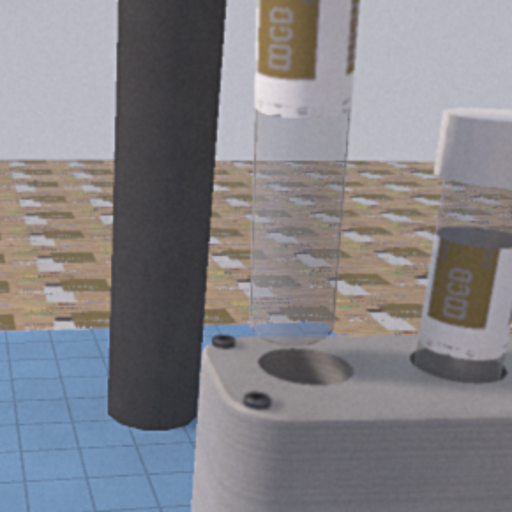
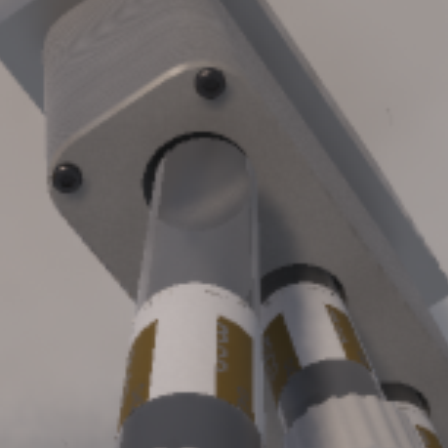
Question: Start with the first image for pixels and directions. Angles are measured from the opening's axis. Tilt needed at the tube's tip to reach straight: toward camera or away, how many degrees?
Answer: Toward, 9°

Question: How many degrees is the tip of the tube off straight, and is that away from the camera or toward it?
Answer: 9°, away from the camera

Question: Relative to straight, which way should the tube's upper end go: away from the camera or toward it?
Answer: Its upper end should go away from the camera.

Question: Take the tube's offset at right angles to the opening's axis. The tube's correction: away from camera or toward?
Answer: Toward the camera.

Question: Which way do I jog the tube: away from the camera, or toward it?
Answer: toward

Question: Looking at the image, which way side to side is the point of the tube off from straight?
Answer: Right

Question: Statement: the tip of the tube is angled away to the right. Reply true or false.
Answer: true

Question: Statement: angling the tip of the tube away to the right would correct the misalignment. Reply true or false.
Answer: false

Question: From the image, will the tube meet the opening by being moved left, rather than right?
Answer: No

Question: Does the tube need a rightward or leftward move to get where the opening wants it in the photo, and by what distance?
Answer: Rightward, 3.7 mm
